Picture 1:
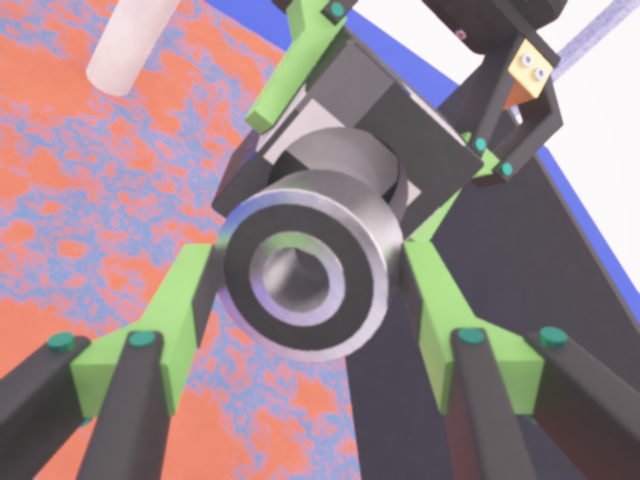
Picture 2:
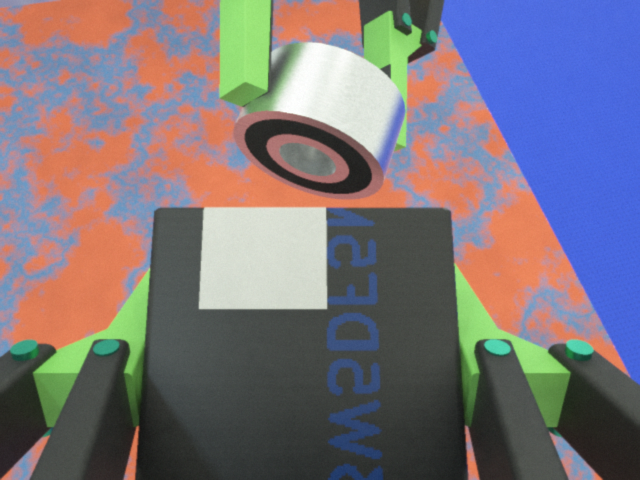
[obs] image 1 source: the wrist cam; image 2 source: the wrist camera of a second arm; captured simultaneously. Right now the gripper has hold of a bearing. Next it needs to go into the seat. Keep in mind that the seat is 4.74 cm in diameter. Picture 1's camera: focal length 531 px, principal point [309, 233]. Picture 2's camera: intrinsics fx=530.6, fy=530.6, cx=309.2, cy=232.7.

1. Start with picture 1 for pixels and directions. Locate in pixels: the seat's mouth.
[337, 196]

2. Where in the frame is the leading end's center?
[323, 248]

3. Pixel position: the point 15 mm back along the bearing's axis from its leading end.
[306, 268]

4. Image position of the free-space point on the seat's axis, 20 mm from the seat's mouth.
[340, 222]

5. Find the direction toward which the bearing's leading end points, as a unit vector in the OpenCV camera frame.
[0.32, -0.31, 0.90]

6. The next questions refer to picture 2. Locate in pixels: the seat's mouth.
[303, 248]

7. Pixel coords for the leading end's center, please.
[307, 160]

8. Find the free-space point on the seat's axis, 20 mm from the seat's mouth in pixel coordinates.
[303, 178]

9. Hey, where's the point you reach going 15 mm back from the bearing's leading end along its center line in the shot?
[323, 118]

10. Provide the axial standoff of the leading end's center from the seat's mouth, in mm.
28

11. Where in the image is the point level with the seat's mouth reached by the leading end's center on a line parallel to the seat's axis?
[307, 253]

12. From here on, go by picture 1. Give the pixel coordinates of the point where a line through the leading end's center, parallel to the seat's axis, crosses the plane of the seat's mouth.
[321, 208]

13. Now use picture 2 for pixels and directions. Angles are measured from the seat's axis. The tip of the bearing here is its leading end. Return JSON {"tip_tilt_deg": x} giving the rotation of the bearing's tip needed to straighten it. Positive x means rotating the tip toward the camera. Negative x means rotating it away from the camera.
{"tip_tilt_deg": -6}

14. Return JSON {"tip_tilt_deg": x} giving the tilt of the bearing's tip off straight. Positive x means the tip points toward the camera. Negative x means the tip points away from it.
{"tip_tilt_deg": 6}

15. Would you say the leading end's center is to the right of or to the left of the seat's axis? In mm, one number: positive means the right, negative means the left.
1

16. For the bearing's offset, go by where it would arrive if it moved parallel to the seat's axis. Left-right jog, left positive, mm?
1 mm

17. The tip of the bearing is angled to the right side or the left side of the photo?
It is angled to the left side.

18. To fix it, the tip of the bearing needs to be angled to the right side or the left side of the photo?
It needs to be angled to the right side.

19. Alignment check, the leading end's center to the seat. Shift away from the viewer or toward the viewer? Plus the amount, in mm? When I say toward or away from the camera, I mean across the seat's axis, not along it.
7 mm toward

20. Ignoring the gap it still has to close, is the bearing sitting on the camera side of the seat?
No
